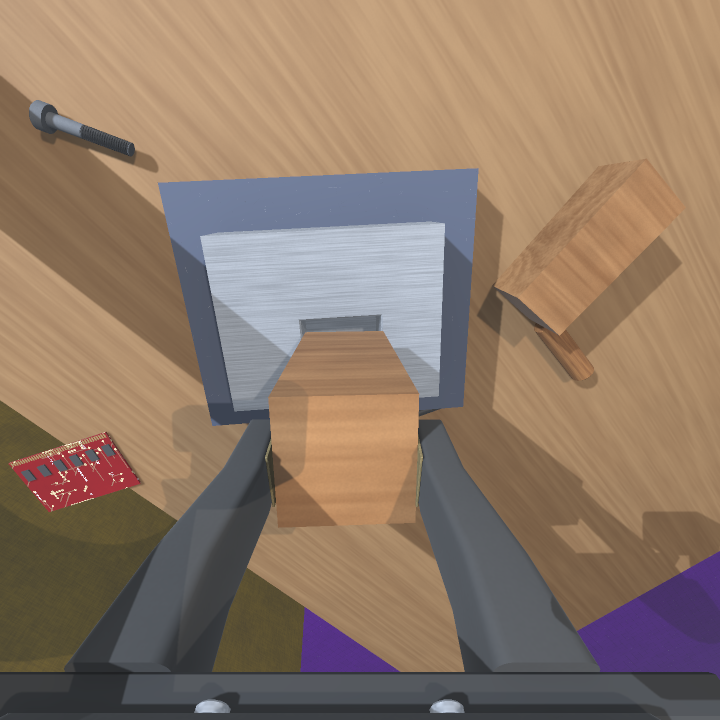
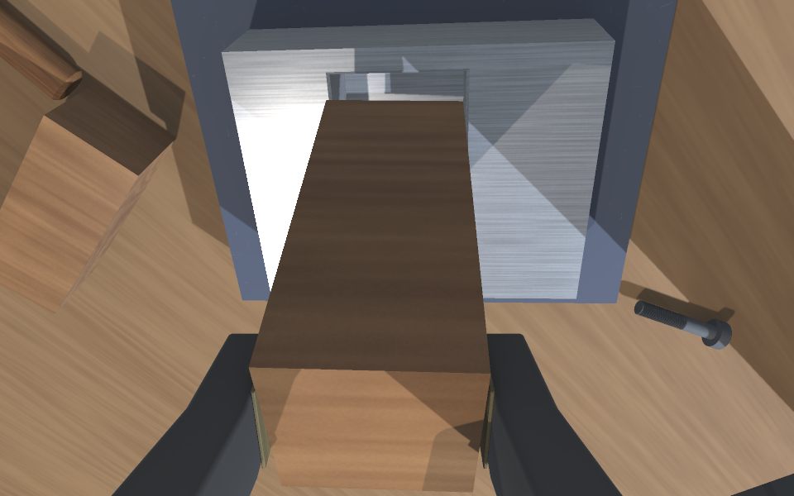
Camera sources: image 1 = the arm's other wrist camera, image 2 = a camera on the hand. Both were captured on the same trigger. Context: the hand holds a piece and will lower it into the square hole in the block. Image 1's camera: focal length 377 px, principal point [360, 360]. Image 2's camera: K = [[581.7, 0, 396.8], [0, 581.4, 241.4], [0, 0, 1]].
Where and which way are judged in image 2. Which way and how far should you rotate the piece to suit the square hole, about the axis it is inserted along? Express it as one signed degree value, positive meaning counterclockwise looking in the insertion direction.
+2°
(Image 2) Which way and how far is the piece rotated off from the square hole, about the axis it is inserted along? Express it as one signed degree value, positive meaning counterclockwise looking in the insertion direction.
-2°
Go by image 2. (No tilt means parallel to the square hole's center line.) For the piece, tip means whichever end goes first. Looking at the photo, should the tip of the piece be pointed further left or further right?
It should be pointed further right.
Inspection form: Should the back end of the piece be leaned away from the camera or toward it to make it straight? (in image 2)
The back end should be leaned 7° toward the camera.
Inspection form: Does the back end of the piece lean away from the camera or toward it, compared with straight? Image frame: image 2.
The back end leans 7° away from the camera.
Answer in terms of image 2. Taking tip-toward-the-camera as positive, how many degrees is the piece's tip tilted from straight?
7 degrees
